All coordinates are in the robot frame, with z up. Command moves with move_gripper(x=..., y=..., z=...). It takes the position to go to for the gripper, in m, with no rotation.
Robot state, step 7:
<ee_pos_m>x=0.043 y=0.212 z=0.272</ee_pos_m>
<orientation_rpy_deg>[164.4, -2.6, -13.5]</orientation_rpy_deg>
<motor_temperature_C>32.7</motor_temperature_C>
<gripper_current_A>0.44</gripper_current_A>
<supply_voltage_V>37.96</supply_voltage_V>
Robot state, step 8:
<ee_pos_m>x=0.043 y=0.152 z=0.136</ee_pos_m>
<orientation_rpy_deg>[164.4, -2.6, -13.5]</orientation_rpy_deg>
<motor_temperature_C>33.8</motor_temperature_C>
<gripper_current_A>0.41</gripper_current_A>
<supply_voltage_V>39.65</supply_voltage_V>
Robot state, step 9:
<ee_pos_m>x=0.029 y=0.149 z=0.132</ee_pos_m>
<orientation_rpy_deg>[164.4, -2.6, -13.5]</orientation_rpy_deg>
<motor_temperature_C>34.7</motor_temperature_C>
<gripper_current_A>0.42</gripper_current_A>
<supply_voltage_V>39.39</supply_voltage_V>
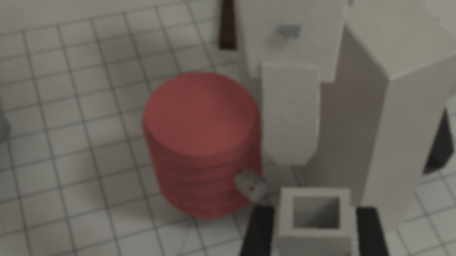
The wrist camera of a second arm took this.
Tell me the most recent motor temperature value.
34.7 C
